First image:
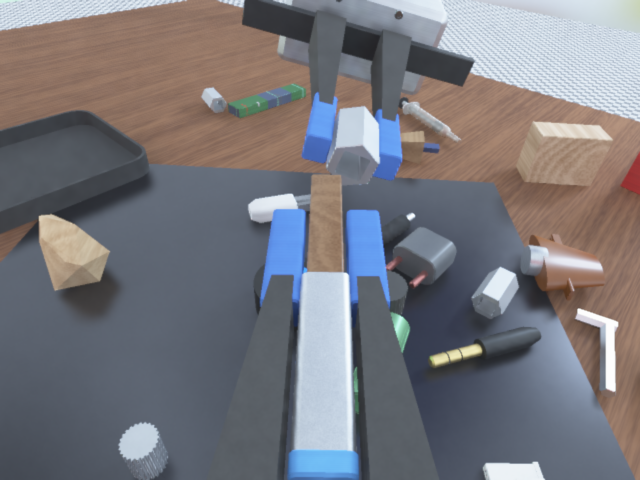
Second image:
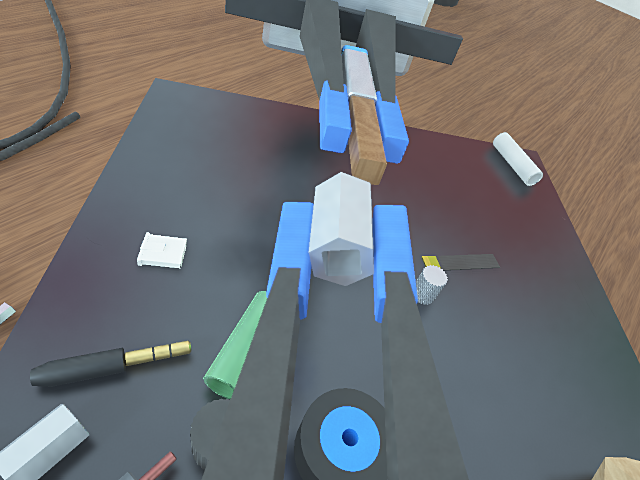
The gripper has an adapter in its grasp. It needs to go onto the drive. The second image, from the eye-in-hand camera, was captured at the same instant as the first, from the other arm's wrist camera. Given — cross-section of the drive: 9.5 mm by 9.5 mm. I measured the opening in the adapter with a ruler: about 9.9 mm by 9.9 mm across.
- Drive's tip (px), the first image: (326, 186)
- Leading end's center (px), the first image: (352, 166)
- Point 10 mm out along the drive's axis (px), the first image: (326, 169)
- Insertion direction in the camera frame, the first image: [-0.01, 0.69, -0.72]
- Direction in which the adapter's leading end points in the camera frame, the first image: [-0.09, 0.69, -0.72]
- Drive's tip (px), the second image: (369, 172)
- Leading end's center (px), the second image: (344, 196)
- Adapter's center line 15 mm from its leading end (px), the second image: (343, 229)
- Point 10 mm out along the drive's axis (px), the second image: (372, 191)
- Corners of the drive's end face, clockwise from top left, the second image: (359, 158), (387, 163), (378, 185), (351, 180)
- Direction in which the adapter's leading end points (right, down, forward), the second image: [0.06, -0.70, 0.71]
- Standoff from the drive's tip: 13.7 mm
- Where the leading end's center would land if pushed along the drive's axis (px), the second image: (342, 170)
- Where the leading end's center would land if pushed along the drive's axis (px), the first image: (353, 189)

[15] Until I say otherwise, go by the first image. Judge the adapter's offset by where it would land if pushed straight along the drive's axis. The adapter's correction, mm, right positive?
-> -9.0 mm

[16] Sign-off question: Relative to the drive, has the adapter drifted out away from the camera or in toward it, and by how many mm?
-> Out away from the camera, 1.7 mm

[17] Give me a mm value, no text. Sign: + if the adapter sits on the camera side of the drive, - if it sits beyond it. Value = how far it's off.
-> -1.7

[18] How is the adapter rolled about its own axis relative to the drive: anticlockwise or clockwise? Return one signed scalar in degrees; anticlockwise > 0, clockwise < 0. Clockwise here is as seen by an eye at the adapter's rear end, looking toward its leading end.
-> +20

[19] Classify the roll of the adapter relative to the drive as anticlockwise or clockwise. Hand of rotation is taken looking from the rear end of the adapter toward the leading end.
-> Anticlockwise

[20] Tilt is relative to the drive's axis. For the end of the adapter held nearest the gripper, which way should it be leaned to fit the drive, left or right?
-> left
